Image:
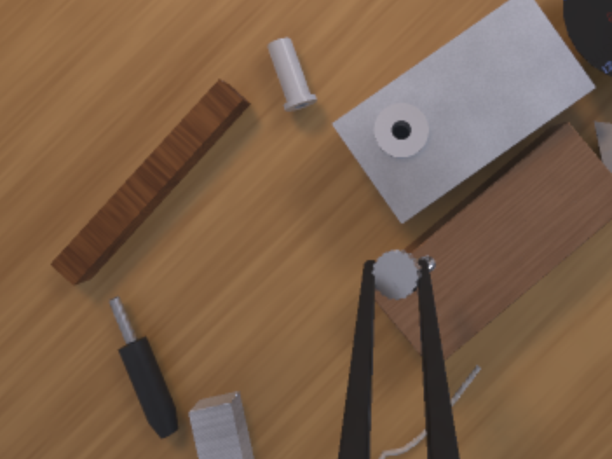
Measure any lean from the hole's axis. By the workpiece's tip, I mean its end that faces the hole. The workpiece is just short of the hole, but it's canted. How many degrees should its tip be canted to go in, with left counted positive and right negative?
+19.2°
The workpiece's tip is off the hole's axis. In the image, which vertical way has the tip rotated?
Down
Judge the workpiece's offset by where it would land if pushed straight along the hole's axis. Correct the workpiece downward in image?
No
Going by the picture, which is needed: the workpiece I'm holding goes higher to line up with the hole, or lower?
higher
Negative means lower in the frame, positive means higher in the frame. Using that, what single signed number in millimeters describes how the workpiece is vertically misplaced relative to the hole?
-41.0 mm
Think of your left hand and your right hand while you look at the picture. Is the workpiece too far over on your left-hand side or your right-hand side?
It's too far over on the right-hand side.
